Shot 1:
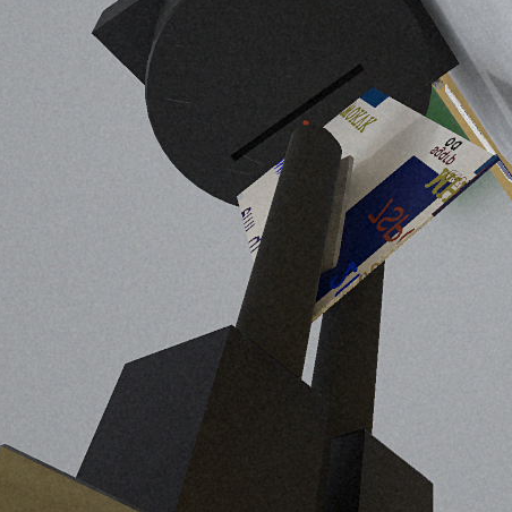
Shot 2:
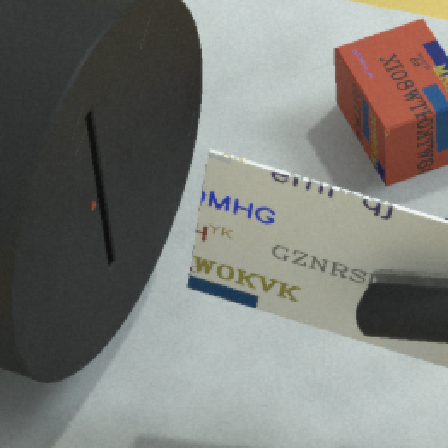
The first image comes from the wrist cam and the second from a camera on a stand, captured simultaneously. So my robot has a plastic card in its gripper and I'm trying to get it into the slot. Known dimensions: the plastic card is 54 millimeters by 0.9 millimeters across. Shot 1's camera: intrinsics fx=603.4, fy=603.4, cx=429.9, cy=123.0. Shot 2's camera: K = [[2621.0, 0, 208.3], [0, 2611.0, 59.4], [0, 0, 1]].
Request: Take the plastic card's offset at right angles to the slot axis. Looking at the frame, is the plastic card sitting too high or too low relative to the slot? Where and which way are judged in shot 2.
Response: Too high
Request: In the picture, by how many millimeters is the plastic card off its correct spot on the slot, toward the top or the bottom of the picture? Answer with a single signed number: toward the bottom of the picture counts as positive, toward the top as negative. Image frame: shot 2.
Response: -0.8 mm
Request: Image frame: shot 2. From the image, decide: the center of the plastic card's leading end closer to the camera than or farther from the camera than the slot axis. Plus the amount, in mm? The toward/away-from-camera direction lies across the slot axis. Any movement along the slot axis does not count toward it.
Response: farther, 1.4 mm
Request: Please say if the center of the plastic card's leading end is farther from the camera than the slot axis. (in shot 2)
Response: yes
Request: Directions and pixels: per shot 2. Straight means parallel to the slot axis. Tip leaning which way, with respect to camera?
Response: Toward the camera.
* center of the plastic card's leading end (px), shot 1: (307, 141)
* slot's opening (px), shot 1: (297, 113)
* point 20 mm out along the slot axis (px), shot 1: (305, 139)
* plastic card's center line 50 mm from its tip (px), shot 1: (345, 191)
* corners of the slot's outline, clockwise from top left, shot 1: (230, 156), (360, 64), (364, 70), (235, 161)
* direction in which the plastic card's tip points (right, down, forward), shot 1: [-0.37, -0.21, 0.90]
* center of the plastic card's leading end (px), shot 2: (197, 220)
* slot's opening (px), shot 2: (101, 191)
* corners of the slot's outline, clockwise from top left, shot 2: (92, 108), (115, 261), (109, 269), (86, 117)
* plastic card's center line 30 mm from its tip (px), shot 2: (321, 257)
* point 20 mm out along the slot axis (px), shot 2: (177, 216)
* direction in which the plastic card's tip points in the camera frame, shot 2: [-0.95, -0.28, 0.12]
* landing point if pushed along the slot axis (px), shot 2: (104, 189)
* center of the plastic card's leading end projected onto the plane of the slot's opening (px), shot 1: (297, 109)
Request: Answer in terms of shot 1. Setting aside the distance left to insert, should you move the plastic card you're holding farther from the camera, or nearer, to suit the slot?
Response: Farther
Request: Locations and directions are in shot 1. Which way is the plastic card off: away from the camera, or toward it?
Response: toward
